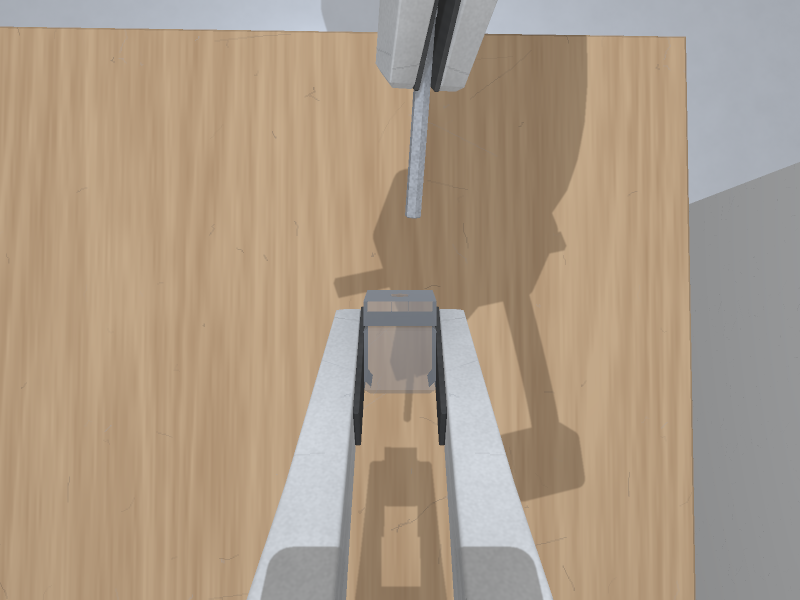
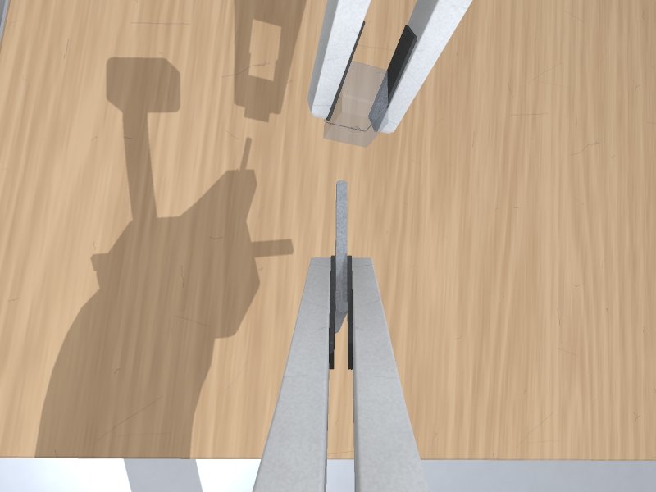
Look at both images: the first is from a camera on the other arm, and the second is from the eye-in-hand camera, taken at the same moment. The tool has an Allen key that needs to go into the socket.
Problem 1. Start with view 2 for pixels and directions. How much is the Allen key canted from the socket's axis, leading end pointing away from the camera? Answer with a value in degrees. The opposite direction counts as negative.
+11
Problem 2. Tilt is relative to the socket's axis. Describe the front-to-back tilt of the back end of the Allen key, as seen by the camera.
Leaning toward the camera
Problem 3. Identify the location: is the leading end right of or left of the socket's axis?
Left
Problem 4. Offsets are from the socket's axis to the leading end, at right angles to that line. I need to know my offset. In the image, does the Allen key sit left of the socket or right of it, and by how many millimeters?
Left of it, 4.8 mm
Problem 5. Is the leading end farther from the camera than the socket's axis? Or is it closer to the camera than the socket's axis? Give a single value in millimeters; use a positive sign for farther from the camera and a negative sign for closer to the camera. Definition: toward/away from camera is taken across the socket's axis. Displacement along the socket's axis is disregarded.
+2.8
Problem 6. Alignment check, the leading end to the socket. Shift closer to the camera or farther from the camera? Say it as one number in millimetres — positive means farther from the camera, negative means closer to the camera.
-2.8
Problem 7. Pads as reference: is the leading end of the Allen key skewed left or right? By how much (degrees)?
0°
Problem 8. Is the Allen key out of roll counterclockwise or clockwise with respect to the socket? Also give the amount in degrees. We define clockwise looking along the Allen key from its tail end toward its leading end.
Can't tell exactly from this view: probably between 6° counterclockwise and 41° counterclockwise. I'd look again from closer, or from another side.
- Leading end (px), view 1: (412, 217)
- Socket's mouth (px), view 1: (400, 295)
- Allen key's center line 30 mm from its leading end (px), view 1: (421, 96)
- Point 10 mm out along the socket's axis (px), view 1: (400, 257)
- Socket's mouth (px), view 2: (355, 130)
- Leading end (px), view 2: (341, 183)
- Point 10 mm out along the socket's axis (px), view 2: (355, 154)
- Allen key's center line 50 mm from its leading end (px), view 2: (341, 312)
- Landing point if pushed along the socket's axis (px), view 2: (342, 134)
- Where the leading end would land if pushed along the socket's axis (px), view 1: (412, 292)
